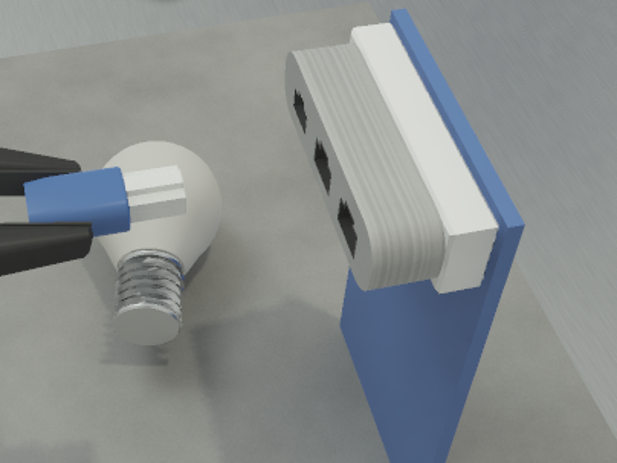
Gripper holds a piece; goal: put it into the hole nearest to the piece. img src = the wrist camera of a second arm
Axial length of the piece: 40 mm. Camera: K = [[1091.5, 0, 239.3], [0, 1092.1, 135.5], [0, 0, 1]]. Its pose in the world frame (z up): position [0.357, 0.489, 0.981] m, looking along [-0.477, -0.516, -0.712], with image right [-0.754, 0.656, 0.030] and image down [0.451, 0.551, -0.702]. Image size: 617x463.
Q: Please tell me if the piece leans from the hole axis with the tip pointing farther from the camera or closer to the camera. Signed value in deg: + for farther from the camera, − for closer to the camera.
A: 0
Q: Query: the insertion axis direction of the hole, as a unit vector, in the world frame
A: [-0.89, 0.46, 0.00]
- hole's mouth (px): (322, 166)
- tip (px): (181, 189)
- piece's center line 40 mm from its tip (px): (28, 213)
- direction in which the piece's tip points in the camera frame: [0.97, -0.15, 0.19]
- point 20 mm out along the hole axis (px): (250, 178)
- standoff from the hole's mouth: 38.6 mm
